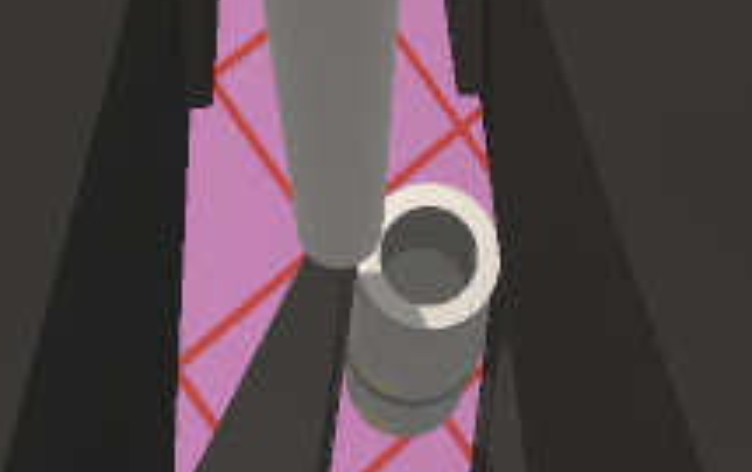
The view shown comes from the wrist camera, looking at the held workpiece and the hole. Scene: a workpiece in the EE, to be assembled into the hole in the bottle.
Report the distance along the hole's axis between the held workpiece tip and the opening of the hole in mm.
Unclear when looking along the axis: probably 7 to 34 mm. A look from the side would help.
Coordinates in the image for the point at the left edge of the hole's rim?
(379, 255)
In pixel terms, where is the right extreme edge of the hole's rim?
(478, 255)
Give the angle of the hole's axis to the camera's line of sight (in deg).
8
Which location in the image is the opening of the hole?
(428, 255)
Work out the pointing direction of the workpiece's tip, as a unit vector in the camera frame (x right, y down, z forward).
[-0.01, 0.36, 0.93]
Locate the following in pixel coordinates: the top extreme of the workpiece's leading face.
(340, 180)
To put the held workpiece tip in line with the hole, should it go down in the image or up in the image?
down
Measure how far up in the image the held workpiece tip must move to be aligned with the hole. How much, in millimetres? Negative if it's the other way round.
-0.8
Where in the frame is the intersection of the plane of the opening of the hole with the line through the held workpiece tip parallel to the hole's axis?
(340, 247)
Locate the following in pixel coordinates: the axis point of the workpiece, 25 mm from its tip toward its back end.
(338, 180)
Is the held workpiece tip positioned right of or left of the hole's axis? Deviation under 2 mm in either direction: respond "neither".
left
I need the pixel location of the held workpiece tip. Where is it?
(339, 224)
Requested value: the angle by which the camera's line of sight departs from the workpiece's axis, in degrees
8
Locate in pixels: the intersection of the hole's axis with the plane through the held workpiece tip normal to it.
(433, 232)
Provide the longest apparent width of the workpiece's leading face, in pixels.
88
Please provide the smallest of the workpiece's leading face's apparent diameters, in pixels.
86
